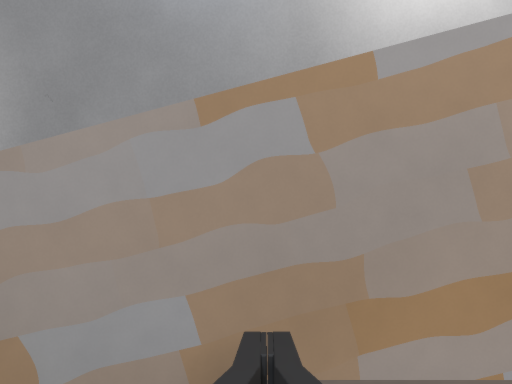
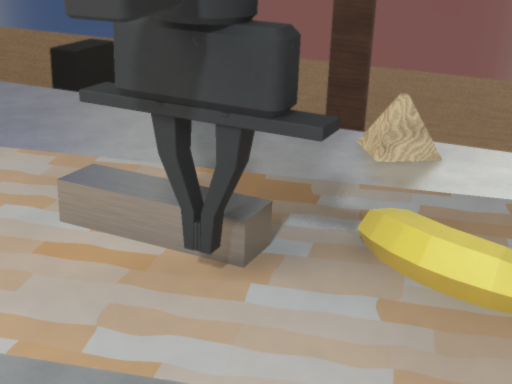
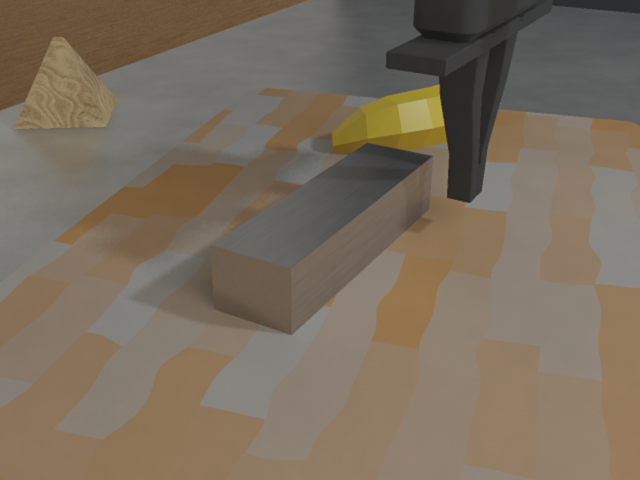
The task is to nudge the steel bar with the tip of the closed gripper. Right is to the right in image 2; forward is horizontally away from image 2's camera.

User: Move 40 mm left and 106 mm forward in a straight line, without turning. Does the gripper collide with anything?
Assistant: Yes.
